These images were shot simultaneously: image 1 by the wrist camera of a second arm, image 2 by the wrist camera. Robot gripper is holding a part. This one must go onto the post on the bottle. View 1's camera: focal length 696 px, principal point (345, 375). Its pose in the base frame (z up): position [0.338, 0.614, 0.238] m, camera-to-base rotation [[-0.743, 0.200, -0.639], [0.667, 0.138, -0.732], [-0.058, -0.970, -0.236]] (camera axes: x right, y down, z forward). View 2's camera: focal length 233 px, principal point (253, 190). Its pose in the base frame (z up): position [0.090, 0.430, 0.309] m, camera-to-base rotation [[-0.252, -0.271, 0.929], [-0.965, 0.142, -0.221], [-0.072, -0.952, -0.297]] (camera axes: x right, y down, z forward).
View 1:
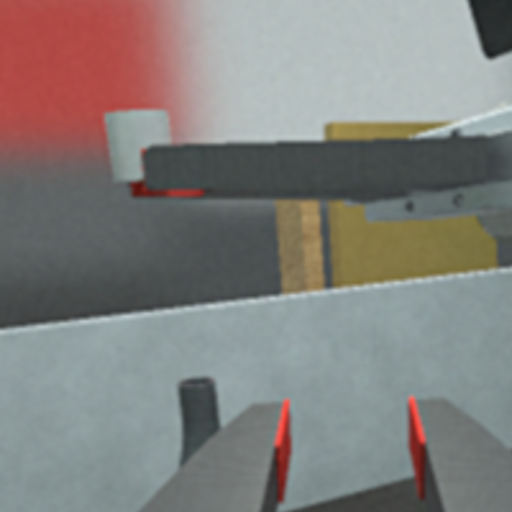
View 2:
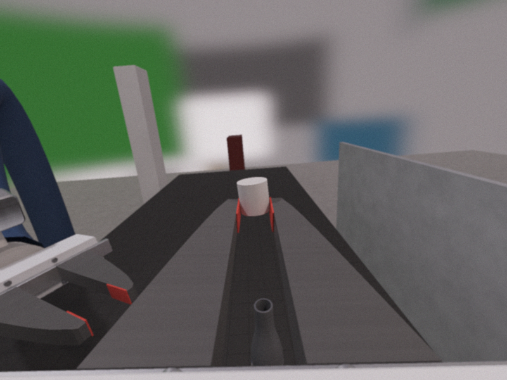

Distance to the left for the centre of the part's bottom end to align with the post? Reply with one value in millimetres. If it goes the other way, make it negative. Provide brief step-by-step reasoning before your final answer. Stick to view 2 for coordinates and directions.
Lower end at (255, 210), post at (263, 305)
Gap along the axis ≈ 69.0 mm
Pushed straight on, it lands at (262, 295)
Its miss has a component of 0.6 px to the left
Scale that way ≈ 1.37 px/mm
Offset = 0.6 / 1.37 = 0.4 mm
So: -0.4
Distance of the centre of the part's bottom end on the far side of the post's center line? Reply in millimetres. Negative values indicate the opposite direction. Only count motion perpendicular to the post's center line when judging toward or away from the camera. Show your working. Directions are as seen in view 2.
View 2: lower end at (255, 210), post at (263, 305)
View 1: lower end at (145, 180), post at (196, 381)
Let g be the gap along the axis, d the offset away from view 2's camera, and s the offset to the right in view 2
s ≈ -0.4 mm
In view 2 it looks 56.3 mm out along the axis: 0.72 g + 0.69 d = 56.3
In view 1 it looks 66.6 mm out along the axis: 0.97 g - 0.06 d + 0.22 s = 66.6
Solving: g = 69.3 mm, d = 9.3 mm
So: 9.3
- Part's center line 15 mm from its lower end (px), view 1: (138, 131)
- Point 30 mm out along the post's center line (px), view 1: (186, 296)
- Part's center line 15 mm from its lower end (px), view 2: (252, 189)
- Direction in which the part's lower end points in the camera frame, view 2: [0.12, 0.96, 0.27]
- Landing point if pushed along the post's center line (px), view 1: (170, 386)
